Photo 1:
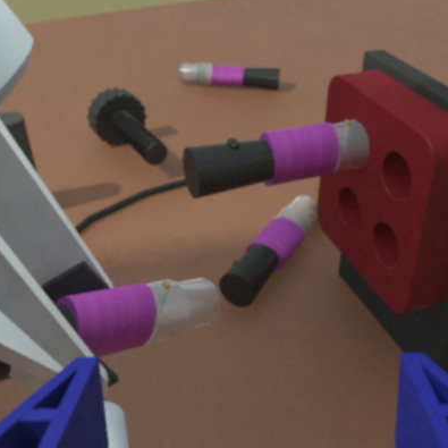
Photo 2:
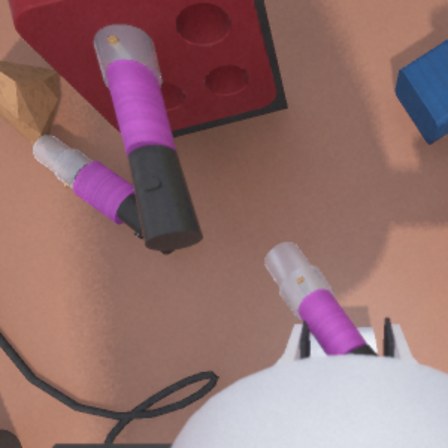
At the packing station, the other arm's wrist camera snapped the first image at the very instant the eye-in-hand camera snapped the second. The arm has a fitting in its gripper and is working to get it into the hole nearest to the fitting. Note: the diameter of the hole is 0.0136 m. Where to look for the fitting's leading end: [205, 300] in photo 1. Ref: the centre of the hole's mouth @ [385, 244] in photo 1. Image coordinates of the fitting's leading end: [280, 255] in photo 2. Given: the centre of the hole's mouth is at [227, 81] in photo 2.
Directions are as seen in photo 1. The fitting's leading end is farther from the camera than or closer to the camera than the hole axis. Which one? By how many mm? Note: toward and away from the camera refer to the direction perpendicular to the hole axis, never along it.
0 mm
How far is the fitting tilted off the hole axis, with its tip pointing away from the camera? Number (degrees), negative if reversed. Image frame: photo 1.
28
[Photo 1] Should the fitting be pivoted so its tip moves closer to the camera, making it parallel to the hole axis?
Yes
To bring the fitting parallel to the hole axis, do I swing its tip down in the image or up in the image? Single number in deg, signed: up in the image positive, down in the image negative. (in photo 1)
1
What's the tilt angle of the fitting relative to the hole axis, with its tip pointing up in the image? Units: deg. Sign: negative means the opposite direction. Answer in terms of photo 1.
-1
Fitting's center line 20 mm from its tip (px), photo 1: [143, 314]
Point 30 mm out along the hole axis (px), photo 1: [292, 267]
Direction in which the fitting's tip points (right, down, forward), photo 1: [0.69, -0.02, 0.73]
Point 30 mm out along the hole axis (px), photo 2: [251, 174]
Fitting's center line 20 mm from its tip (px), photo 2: [313, 302]
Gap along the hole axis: 56 mm
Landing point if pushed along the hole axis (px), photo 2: [236, 83]
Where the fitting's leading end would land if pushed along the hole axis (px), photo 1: [388, 255]
